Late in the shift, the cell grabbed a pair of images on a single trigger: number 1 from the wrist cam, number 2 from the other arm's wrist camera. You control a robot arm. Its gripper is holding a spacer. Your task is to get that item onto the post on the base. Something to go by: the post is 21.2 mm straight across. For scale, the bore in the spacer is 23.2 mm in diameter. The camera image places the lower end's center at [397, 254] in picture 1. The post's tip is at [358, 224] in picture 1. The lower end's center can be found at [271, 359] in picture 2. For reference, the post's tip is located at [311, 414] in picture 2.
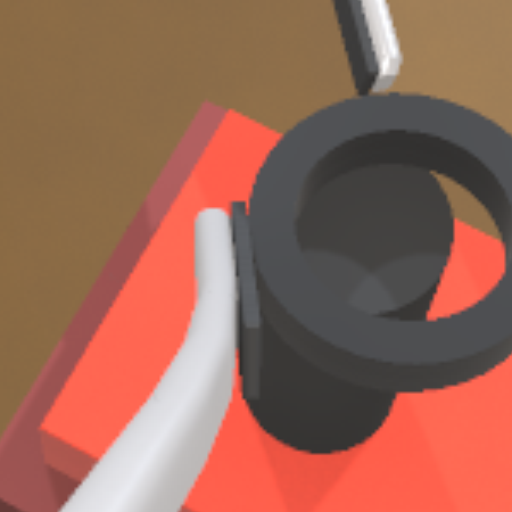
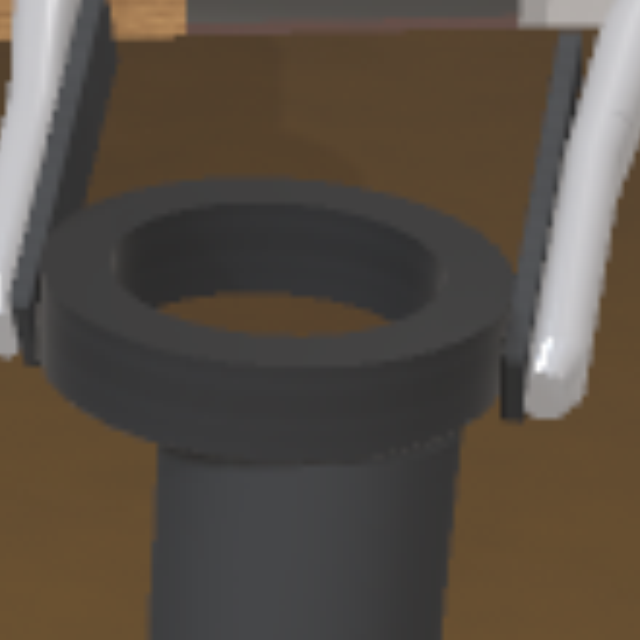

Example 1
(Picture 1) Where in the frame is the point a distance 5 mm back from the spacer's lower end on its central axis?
[402, 231]

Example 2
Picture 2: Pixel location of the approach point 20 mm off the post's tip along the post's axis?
[334, 124]

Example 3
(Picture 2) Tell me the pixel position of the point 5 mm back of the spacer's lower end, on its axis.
[275, 293]

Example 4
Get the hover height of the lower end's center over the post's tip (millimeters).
2.1 mm

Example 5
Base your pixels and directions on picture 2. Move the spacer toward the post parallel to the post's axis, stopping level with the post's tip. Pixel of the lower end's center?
[269, 388]

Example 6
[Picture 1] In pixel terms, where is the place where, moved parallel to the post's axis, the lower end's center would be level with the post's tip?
[395, 261]

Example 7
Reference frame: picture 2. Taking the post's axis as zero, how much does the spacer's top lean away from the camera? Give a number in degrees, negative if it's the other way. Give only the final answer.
-7

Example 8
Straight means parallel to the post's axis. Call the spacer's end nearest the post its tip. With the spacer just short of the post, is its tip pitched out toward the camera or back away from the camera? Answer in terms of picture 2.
Back away from the camera

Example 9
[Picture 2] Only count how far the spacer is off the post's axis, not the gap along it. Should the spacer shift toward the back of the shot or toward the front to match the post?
Toward the front

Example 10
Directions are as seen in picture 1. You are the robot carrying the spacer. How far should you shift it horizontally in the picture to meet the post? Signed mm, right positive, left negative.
-5.0 mm

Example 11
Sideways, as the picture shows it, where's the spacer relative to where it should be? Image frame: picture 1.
Too far right

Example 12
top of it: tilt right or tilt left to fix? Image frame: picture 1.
right
